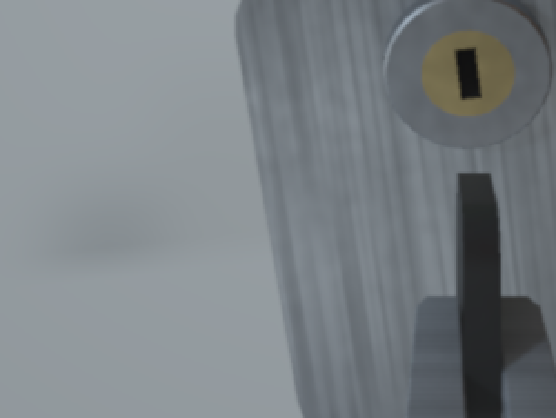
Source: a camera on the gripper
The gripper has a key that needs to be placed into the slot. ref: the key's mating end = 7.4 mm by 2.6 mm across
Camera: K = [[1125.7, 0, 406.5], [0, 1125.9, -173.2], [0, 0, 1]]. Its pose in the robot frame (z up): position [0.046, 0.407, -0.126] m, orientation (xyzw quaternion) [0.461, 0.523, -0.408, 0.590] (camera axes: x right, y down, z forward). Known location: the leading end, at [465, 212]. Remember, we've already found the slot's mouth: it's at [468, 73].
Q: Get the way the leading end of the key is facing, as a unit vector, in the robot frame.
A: [0.30, -0.95, 0.02]

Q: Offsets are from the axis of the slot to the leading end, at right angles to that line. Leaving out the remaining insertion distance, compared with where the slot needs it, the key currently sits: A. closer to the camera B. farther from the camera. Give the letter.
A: B

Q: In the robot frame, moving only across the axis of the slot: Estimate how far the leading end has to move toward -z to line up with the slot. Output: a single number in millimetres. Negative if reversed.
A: 2.5

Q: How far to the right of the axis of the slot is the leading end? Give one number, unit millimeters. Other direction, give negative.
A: -2.3

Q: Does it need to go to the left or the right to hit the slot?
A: right

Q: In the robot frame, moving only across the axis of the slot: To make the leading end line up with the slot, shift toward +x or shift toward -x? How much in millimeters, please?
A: -x, 12.4 mm

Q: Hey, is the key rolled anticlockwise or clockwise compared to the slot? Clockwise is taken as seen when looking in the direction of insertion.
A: clockwise

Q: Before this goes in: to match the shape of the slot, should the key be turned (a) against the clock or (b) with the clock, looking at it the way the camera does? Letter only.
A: a

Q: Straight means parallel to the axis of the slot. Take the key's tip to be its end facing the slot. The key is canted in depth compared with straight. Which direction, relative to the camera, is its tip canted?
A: Away from the camera

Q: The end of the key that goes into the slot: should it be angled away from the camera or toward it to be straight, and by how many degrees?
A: Toward the camera, 18°

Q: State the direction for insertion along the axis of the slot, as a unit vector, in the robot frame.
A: [0.00, -1.00, 0.00]
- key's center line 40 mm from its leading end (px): [480, 327]
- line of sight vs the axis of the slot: 27°
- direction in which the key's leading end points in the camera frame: [0.02, 0.06, 1.00]
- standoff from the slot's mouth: 14.9 mm
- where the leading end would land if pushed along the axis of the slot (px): [460, 153]
